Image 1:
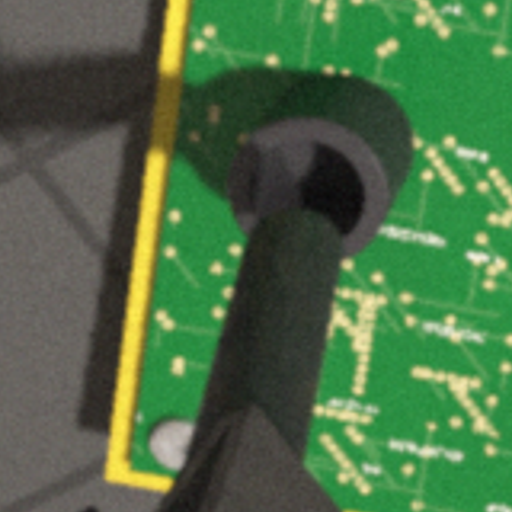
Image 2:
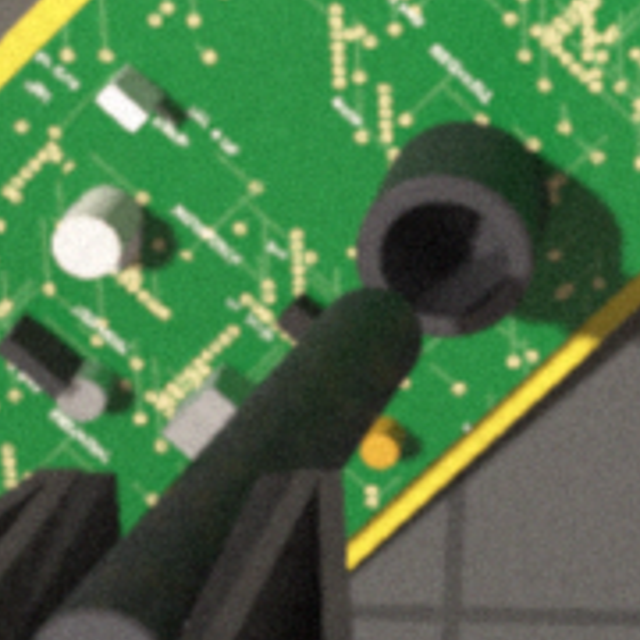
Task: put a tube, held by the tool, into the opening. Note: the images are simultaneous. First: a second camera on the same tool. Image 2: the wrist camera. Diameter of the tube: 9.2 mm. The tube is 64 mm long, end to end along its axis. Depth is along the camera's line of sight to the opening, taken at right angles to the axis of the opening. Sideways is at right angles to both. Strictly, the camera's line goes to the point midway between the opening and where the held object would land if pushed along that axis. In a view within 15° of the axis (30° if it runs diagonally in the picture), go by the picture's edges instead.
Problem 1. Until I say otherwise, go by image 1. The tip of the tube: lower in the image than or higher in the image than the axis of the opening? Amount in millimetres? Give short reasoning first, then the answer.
Tip at [294, 251], opening at [306, 194]
Gap along the axis ≈ 16.8 mm
Pushed straight in, it lands at [336, 182]
Its miss has a component of 12.3 px up in the image
Scale that way ≈ 9.08 px/mm
Offset = 12.3 / 9.08 = 1.4 mm
Answer: 1.4 mm higher
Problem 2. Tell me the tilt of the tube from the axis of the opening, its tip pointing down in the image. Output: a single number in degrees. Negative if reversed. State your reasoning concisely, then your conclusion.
Tip at [294, 251]
20 mm back along its center line: [266, 371]
If it were straight, that would be at [234, 349]
The difference has a component of 23.6 px down in the image
At about 10.67 px/mm, that's 23.6 / 10.67 = 2.2 mm
Its tail end leans asin(2.2 / 20) = 6° that way, so its tip points up in the image
Answer: -6
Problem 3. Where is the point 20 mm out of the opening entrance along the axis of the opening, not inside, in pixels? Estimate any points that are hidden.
[253, 278]
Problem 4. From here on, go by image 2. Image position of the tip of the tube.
[371, 337]
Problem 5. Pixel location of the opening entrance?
[443, 259]
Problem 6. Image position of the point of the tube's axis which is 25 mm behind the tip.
[288, 442]
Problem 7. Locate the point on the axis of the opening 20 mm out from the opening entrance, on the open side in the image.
[403, 361]
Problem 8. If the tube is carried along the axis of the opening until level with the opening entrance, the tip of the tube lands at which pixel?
[407, 254]
